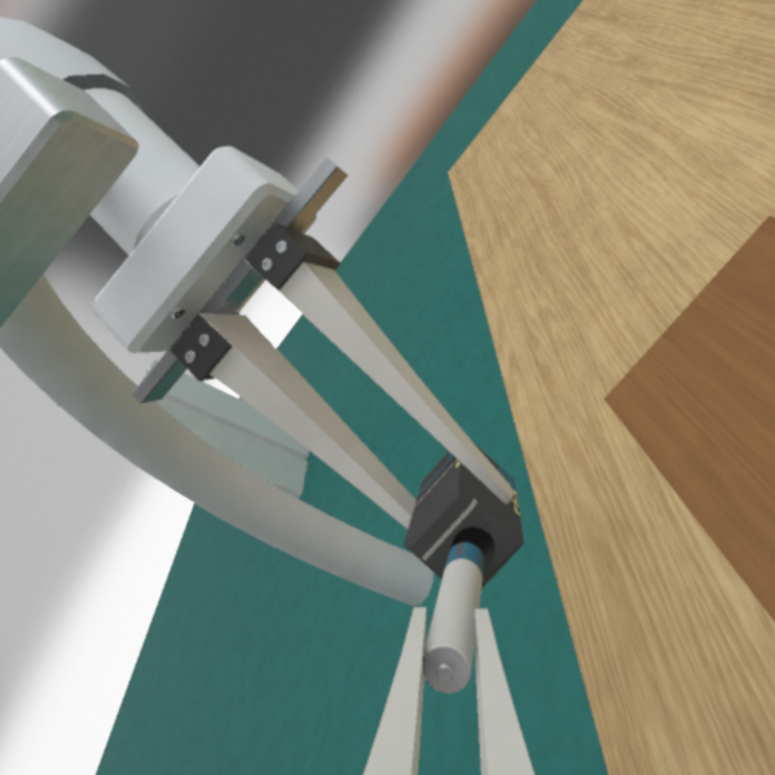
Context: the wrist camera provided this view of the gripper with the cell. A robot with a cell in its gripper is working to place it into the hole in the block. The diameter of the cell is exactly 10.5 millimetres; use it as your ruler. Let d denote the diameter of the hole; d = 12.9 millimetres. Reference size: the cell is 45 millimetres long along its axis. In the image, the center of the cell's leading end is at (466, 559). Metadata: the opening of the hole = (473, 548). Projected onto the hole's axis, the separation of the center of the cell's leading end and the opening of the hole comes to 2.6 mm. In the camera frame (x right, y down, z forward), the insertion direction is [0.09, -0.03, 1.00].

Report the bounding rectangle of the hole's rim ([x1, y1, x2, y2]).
[451, 526, 495, 569]
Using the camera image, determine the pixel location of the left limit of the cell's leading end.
(448, 557)
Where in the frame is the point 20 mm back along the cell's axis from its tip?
(458, 601)
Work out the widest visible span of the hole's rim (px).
45
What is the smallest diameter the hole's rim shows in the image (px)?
42
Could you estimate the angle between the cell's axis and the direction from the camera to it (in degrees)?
29.0
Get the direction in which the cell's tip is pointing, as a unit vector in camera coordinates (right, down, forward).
[0.16, -0.04, 0.99]
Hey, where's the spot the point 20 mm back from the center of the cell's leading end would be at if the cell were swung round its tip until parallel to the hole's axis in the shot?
(463, 601)
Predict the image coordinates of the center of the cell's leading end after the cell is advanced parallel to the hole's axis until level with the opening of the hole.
(466, 555)
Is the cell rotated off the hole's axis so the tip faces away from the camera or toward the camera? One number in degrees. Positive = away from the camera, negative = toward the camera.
-0.5
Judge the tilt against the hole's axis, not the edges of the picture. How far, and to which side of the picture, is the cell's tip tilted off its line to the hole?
3.9° to the right
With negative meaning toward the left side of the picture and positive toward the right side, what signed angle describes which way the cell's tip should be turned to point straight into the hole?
-3.9°
